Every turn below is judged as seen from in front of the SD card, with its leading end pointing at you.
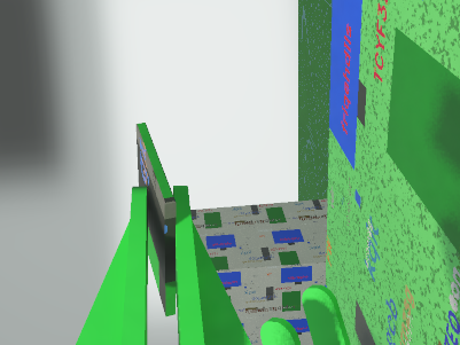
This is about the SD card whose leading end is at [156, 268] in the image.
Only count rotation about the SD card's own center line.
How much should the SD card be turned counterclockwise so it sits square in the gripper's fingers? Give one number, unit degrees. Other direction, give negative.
13
